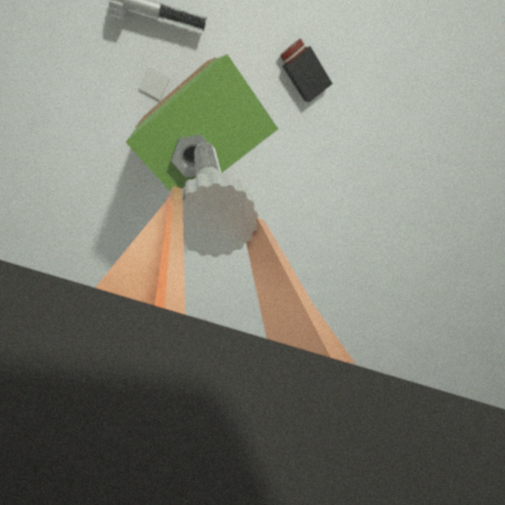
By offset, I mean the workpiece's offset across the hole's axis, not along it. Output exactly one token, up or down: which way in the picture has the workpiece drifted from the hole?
up
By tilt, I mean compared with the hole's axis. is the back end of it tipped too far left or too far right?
left
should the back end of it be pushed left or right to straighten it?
right
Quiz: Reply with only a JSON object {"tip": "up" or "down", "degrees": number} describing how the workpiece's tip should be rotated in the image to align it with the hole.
{"tip": "down", "degrees": 4.6}
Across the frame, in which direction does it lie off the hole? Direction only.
right
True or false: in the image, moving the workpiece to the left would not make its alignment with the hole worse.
True
